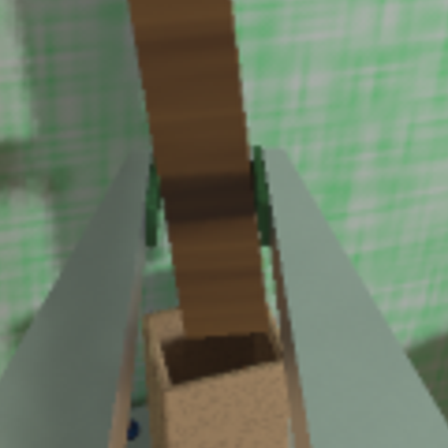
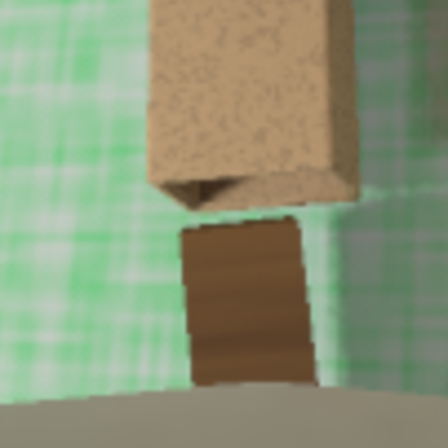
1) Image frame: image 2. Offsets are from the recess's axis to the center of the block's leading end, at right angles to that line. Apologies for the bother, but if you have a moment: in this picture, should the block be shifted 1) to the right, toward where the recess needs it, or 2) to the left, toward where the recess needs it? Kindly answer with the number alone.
1
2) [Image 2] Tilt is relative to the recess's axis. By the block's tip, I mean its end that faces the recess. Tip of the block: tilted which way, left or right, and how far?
5.3° to the left
